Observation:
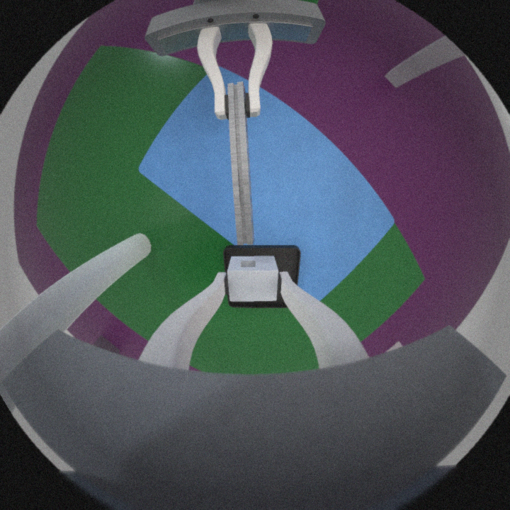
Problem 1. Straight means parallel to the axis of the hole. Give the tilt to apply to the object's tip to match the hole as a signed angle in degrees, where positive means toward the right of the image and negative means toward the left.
-3°
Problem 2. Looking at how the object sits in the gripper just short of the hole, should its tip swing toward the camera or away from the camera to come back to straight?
Its tip should swing 3° away from the camera.
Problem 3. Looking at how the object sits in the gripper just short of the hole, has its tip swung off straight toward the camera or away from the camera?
Its tip has swung 3° toward the camera.
